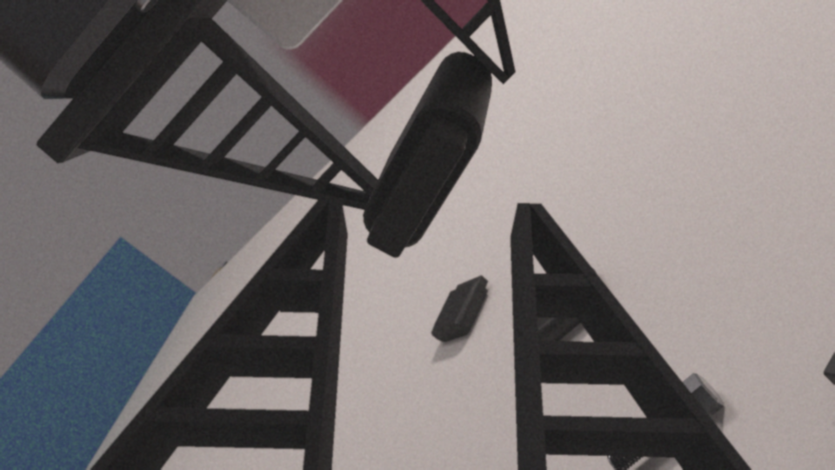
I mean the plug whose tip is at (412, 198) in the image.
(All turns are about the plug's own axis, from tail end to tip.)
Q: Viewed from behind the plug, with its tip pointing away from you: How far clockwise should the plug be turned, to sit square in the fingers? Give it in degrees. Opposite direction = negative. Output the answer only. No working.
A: -16

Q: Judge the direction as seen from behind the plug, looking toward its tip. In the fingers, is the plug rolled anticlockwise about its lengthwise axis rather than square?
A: no

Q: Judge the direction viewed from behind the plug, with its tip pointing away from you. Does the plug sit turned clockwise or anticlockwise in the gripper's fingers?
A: clockwise

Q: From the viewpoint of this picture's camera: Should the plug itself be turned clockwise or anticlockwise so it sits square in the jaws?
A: clockwise
